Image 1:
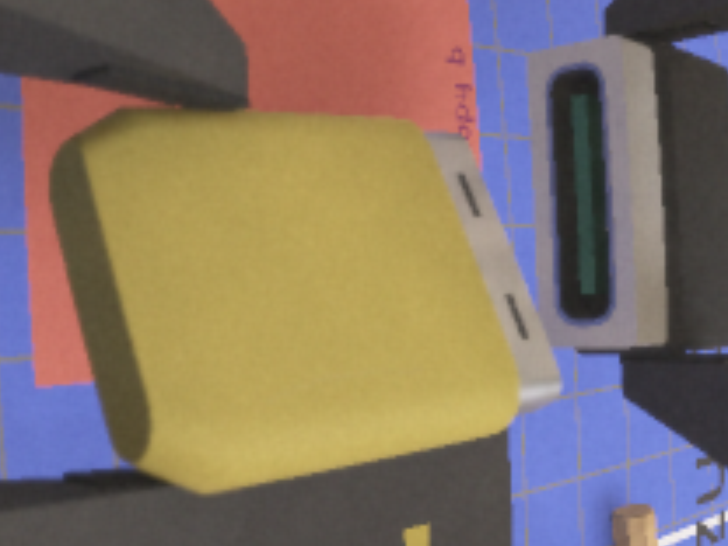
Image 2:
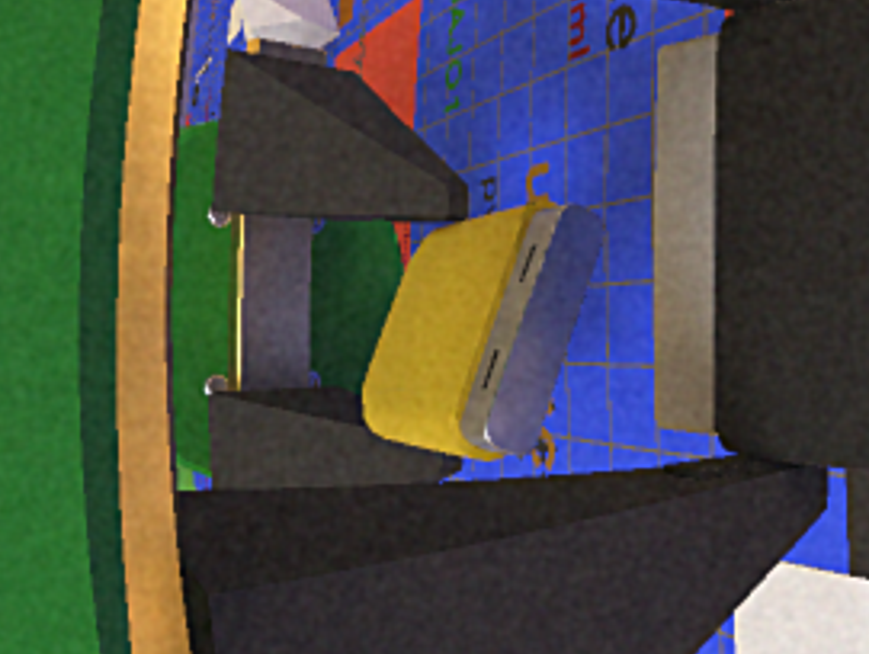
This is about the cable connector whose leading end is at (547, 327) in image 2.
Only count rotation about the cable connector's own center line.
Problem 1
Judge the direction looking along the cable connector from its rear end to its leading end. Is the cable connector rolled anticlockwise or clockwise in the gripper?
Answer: Anticlockwise
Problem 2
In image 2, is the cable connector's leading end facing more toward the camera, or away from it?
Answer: Toward
